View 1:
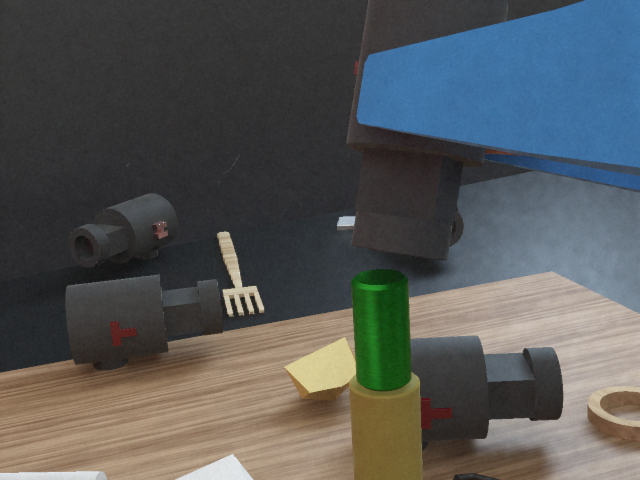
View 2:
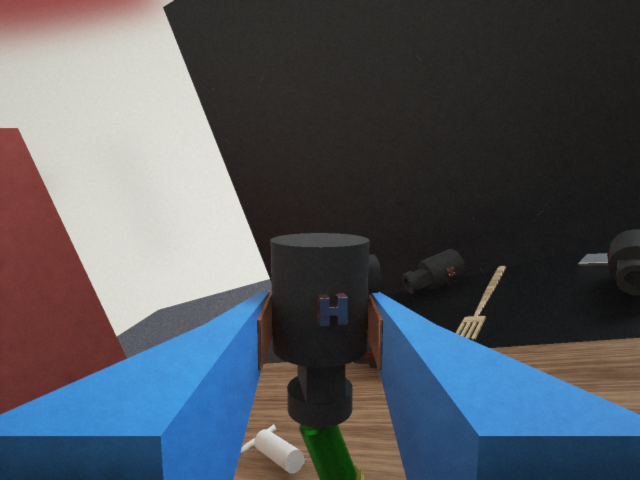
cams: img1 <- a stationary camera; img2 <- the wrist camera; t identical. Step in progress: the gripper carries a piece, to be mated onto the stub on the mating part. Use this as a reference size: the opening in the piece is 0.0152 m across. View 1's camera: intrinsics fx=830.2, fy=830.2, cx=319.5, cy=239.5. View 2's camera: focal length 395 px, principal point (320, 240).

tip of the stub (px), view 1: (379, 276)
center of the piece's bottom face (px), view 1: (398, 253)
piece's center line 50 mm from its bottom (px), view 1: (429, 59)
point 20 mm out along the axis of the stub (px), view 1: (376, 201)
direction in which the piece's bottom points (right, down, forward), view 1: [-0.15, 0.99, 0.01]
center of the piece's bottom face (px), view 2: (319, 408)
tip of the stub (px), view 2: (315, 419)
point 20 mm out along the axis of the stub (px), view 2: (298, 375)
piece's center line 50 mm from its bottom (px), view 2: (319, 281)
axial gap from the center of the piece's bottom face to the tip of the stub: 5.9 mm
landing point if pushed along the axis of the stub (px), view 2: (325, 421)
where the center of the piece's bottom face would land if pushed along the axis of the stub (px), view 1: (399, 275)
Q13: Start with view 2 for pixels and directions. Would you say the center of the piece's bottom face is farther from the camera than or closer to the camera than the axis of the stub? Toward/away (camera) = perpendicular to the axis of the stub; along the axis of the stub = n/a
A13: closer
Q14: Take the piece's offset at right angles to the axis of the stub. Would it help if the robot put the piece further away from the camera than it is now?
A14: Yes
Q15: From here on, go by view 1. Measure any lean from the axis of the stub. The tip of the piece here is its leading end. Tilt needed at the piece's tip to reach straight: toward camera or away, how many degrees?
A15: Away, 17°
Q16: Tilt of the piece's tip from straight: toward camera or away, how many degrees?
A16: Toward, 17°
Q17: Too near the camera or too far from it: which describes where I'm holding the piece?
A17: Too far from it.
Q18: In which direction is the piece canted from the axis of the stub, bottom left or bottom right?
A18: left
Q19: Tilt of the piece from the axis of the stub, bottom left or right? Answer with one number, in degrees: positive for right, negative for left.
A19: -11
